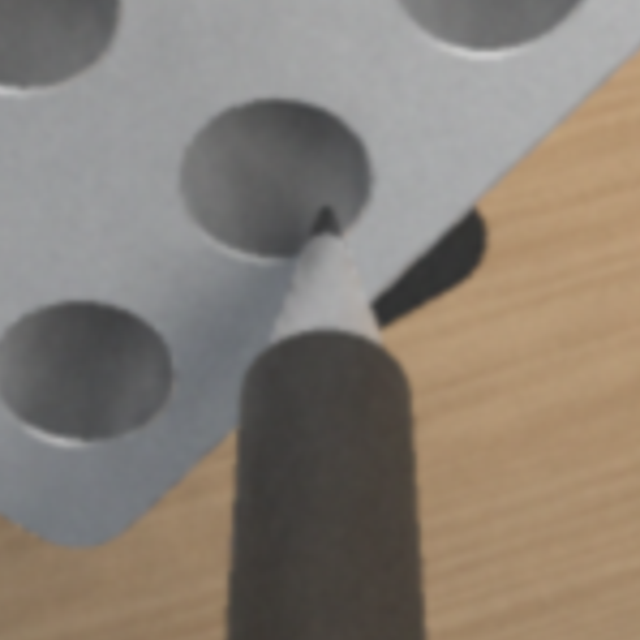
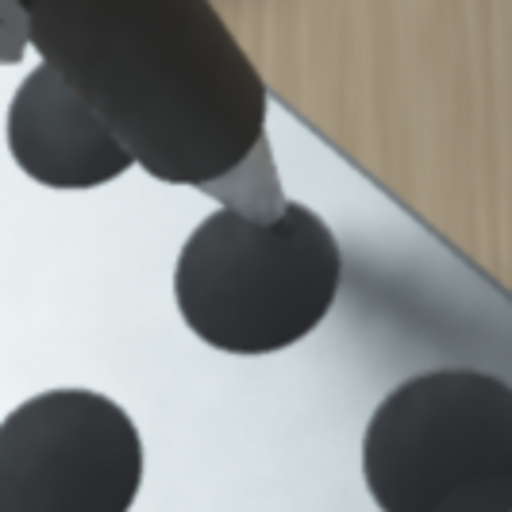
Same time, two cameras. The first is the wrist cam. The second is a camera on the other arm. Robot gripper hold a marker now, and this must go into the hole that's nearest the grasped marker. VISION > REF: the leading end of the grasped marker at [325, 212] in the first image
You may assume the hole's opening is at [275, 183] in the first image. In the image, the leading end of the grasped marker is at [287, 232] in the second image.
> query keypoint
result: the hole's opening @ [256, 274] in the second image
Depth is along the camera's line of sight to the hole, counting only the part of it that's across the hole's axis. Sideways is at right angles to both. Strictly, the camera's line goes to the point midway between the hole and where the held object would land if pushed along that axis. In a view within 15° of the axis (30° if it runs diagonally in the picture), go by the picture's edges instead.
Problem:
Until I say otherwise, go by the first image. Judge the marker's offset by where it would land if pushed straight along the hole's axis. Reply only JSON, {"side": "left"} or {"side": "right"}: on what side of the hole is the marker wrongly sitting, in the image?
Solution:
{"side": "right"}
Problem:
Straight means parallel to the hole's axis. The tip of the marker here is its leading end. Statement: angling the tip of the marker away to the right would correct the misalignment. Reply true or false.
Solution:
false
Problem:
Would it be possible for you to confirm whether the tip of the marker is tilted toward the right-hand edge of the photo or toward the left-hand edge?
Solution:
It is tilted toward the right-hand edge.
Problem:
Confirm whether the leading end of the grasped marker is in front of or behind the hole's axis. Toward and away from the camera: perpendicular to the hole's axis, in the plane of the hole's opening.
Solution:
Behind
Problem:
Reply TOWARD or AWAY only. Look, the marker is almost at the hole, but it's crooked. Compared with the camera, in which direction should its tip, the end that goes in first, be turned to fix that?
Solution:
TOWARD
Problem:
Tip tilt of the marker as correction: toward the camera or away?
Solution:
As correction, the tip should be tilted 4° toward the camera.
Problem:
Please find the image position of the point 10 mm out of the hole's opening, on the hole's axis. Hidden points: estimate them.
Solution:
[277, 240]
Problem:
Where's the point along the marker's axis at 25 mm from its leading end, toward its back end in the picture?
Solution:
[325, 352]
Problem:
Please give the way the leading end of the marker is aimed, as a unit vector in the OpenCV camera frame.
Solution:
[0.00, -0.50, 0.87]
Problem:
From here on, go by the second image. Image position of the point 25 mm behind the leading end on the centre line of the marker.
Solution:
[218, 145]
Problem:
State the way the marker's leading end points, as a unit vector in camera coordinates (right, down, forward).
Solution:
[0.34, 0.26, 0.90]
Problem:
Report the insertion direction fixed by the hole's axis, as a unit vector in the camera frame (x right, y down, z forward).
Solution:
[0.27, 0.29, 0.92]
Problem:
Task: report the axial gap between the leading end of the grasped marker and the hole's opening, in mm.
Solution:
0.5 mm
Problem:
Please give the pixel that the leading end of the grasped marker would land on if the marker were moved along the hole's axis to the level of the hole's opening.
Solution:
[288, 234]
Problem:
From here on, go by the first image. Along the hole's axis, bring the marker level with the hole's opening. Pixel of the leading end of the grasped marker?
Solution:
[325, 209]
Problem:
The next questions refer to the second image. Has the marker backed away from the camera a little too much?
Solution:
Yes
